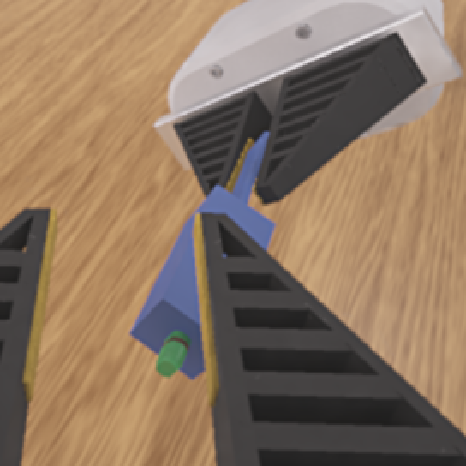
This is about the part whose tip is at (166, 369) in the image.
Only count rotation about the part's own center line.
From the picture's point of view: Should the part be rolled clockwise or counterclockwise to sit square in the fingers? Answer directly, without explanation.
clockwise
